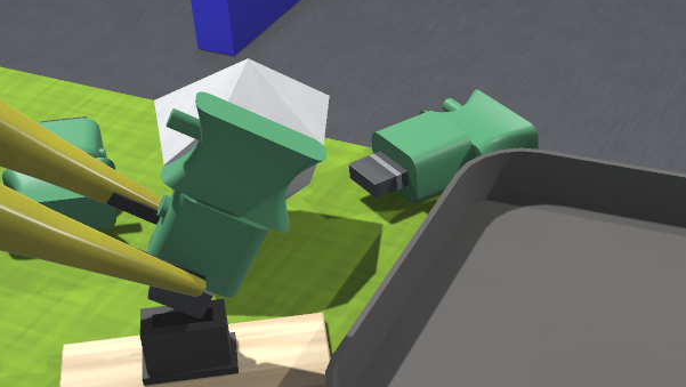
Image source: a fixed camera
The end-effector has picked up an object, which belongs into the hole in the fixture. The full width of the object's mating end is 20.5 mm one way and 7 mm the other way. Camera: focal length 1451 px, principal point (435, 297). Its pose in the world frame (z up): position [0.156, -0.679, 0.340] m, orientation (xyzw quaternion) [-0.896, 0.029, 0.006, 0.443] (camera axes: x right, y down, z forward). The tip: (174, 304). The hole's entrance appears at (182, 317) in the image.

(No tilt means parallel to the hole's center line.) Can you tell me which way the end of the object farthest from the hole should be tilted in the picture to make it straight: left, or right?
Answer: Left
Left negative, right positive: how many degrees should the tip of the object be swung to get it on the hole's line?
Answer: 31°
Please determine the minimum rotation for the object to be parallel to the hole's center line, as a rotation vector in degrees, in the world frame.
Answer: [8, -30, 0]
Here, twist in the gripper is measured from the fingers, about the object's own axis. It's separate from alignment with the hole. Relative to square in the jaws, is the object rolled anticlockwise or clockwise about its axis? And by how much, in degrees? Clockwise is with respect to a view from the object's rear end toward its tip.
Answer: clockwise, 9 degrees
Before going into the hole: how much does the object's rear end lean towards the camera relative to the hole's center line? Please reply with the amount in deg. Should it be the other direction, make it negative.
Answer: -2
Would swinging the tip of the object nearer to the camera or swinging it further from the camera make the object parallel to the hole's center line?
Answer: further
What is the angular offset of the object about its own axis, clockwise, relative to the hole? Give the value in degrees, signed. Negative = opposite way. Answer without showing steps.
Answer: 6
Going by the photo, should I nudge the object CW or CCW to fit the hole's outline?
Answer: Nudge it 6° CCW.
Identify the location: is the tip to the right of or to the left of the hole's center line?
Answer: left
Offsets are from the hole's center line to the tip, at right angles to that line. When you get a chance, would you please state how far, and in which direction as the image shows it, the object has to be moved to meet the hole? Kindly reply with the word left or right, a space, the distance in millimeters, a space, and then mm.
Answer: right 1.9 mm
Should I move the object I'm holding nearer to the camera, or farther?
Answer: I should move it nearer.
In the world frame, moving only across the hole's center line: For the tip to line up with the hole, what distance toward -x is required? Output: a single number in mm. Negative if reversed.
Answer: -2.1
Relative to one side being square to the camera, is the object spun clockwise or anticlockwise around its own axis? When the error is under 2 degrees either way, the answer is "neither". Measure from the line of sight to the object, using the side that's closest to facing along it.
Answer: anticlockwise
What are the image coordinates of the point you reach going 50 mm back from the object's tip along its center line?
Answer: (231, 188)
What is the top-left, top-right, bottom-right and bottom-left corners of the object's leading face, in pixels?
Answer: (149, 289), (201, 309), (200, 318), (147, 299)
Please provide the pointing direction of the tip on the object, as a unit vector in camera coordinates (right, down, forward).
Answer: [-0.46, 0.79, 0.41]
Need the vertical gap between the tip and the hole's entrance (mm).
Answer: 5.4 mm
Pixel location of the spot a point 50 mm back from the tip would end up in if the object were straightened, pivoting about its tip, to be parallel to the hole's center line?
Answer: (153, 185)
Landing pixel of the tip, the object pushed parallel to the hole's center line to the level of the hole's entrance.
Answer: (176, 316)
